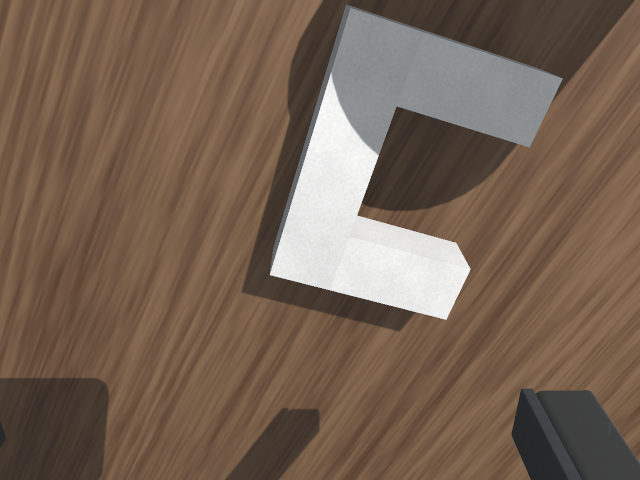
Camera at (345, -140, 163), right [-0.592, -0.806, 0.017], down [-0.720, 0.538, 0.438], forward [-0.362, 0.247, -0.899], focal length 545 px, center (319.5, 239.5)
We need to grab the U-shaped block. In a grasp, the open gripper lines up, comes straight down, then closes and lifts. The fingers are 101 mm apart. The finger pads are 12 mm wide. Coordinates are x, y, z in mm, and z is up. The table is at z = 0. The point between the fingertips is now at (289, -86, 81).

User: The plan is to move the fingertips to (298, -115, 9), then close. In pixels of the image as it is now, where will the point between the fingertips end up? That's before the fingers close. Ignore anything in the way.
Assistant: (338, 174)

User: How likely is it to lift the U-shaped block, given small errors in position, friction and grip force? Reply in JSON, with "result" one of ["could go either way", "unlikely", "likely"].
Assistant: {"result": "likely"}

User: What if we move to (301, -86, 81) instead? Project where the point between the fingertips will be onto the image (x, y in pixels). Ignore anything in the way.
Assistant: (218, 373)

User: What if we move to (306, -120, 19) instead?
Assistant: (336, 154)

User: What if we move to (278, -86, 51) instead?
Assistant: (297, 354)

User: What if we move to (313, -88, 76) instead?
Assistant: (192, 312)
